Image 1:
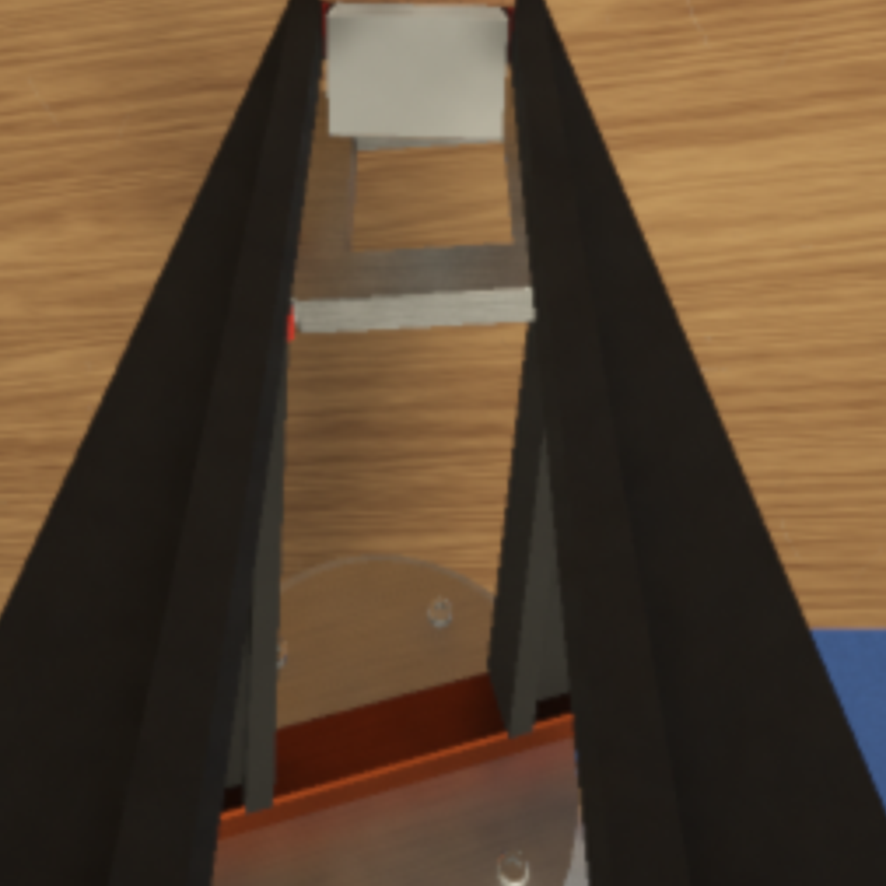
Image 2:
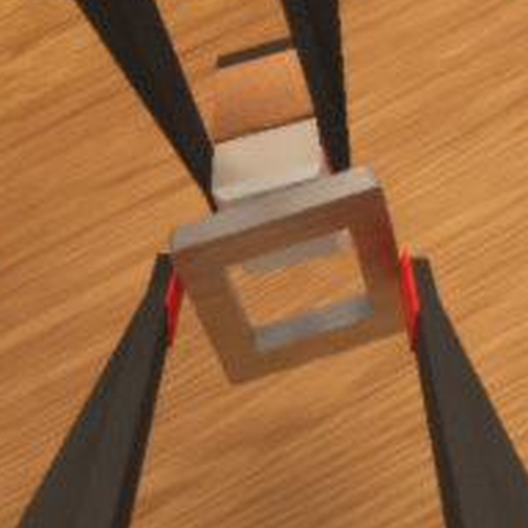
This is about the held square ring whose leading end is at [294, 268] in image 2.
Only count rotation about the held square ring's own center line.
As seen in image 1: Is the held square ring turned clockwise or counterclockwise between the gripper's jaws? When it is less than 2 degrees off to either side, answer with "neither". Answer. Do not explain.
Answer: clockwise
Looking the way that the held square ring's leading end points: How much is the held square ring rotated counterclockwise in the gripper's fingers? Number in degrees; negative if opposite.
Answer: 15
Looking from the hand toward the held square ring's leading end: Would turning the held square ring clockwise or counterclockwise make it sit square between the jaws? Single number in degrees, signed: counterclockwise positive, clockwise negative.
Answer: -15
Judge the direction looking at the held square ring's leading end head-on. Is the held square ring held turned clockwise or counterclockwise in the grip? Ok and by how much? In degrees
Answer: 15 degrees clockwise
